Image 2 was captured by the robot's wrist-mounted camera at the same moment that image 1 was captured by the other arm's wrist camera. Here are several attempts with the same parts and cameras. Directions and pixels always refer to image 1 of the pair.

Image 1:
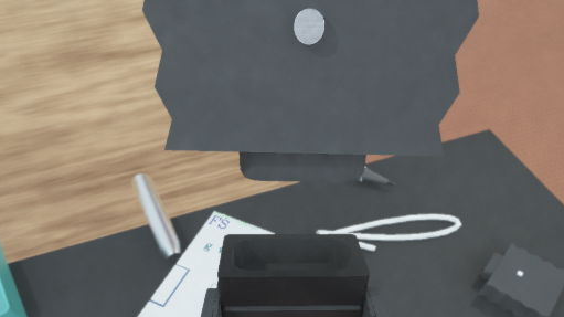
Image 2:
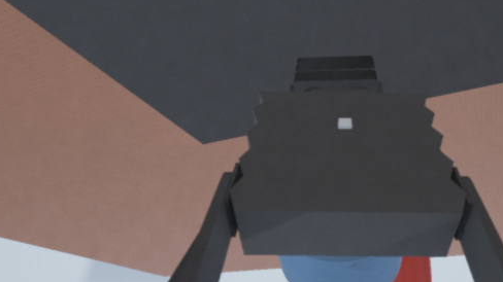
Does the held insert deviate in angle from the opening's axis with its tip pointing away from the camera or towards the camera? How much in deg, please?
0°

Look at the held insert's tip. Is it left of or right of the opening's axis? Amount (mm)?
right, 1.5 mm

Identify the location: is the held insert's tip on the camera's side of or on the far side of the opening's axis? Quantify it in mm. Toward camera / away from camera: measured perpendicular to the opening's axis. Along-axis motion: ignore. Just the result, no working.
far side, 9.0 mm

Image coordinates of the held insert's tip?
(301, 171)

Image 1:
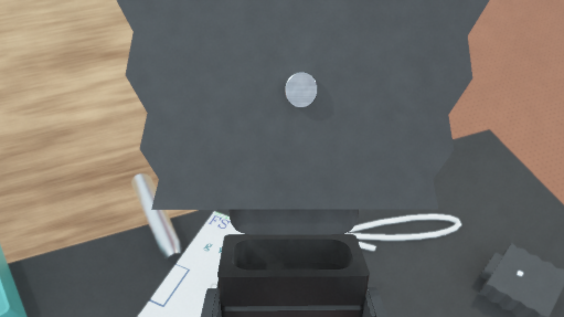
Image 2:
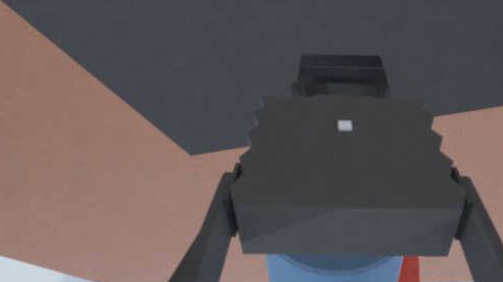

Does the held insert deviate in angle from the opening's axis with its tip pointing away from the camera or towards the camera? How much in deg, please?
0°

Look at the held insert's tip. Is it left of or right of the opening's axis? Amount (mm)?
0.0 mm

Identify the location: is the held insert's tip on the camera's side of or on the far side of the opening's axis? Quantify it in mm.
0.0 mm

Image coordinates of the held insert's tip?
(293, 220)

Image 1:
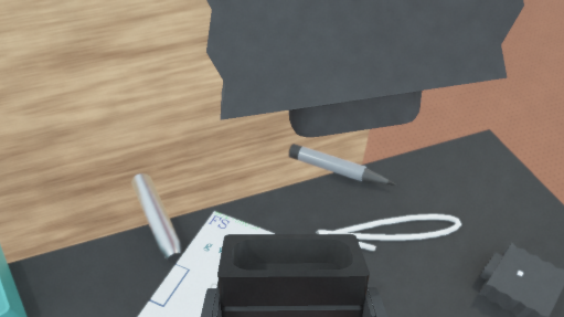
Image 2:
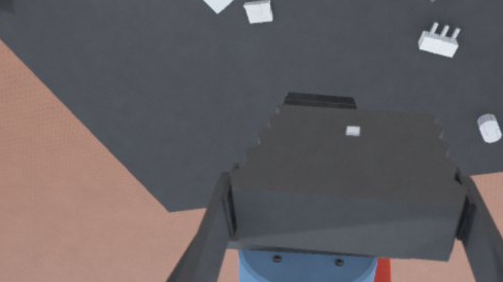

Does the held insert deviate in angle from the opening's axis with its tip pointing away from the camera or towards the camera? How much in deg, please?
away, 6°

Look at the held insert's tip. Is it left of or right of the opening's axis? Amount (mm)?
right, 12.0 mm

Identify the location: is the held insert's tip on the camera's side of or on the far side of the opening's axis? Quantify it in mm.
far side, 14.0 mm

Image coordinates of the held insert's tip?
(352, 120)

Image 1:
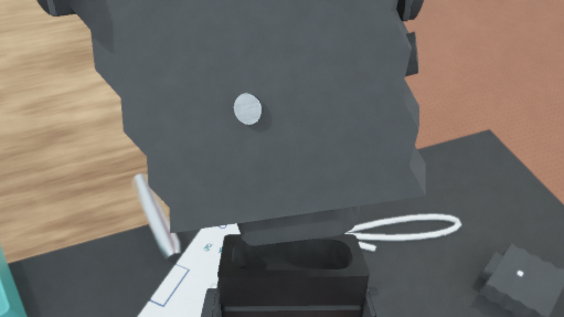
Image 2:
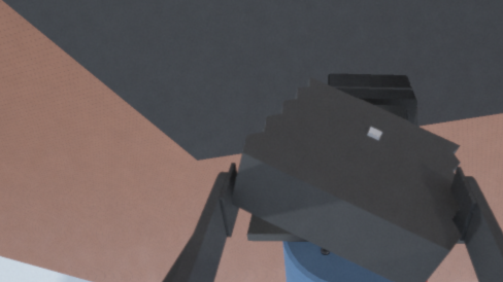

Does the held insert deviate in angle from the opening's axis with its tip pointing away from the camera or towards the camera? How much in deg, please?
towards, 4°

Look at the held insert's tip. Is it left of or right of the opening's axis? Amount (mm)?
right, 1.8 mm

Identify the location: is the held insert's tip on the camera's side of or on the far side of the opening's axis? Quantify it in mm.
far side, 2.2 mm

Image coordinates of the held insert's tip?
(300, 228)
